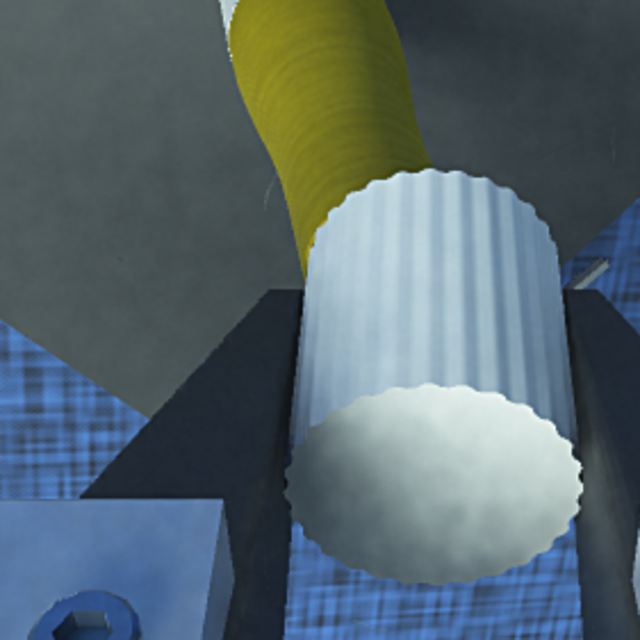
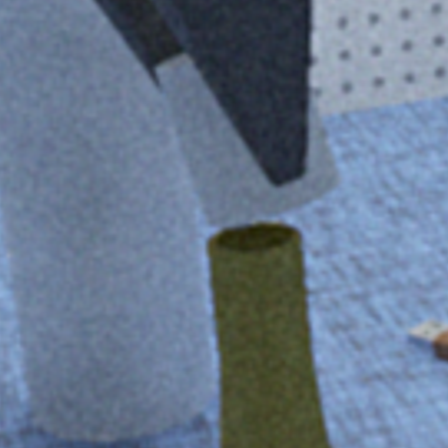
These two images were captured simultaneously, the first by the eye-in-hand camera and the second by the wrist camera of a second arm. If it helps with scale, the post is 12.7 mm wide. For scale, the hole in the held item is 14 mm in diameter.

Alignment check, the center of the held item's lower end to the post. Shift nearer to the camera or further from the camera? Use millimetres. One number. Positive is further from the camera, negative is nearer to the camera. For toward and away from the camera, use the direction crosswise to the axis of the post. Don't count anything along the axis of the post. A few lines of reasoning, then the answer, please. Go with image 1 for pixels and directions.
Image 1: leading end at [433, 270], post at [386, 266]
Image 2: leading end at [273, 202], post at [253, 236]
Let g be the gap along the axis, d the offset away from image 1's camera, and s the offset to the right in image 1
s ≈ 3.2 mm
In image 1 it looks 1.3 mm out along the axis: 0.53 g + 0.85 d - 0.02 s = 1.3
In image 2 it looks 4.1 mm out along the axis: 0.94 g - 0.19 d - 0.28 s = 4.1
Solving: g = 5.0 mm, d = -1.5 mm
=> 1.5
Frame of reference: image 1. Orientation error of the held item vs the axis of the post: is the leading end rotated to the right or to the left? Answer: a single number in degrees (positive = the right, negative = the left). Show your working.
Leading end at [433, 270]
20 mm back along its center line: [433, 482]
If it were straight, that would be at [499, 438]
The difference has a component of 76.6 px to the left
At about 16.67 px/mm, that's 76.6 / 16.67 = 4.6 mm
Its rear end leans asin(4.6 / 20) = 13° that way, so its leading end points to the right
=> 13
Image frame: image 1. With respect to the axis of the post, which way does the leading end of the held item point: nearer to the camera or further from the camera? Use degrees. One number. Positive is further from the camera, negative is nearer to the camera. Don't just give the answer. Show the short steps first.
If it were straight, the held item would be seen about 33° from end-on
It's seen about 40° from end-on
Its rear end leans 40 - 33 = 7° further from the camera, so its leading end points nearer to the camera
=> -7
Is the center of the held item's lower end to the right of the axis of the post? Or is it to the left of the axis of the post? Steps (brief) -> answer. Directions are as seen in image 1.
Leading end at [433, 270], post at [386, 266]
Gap along the axis ≈ 5.0 mm
Pushed straight on, it lands at [420, 237]
Its miss has a component of 41.8 px to the right
Scale that way ≈ 13.22 px/mm
Offset = 41.8 / 13.22 = 3.2 mm
=> right
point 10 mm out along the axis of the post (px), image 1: [410, 338]
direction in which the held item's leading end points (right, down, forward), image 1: [0.00, -0.60, 0.80]
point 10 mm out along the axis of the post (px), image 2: [246, 162]
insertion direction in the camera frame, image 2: [0.08, 0.96, 0.28]
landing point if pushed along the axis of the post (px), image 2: [277, 239]
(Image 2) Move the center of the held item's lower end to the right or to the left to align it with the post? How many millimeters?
left, 3.0 mm
